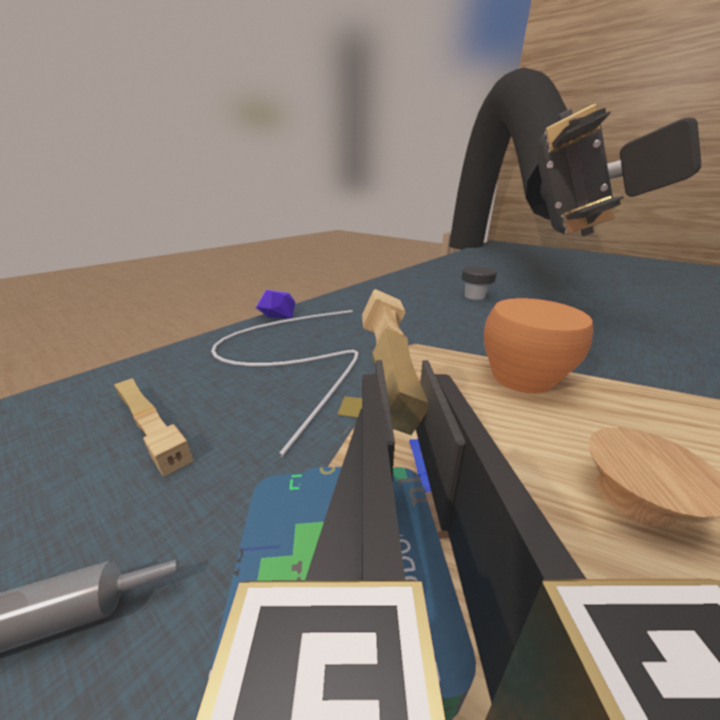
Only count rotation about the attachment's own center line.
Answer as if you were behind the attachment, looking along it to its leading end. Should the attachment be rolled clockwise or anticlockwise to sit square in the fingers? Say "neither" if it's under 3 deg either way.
anticlockwise
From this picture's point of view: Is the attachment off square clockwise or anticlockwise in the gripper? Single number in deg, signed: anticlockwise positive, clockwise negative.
-24
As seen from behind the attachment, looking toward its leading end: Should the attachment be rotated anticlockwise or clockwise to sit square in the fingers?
anticlockwise
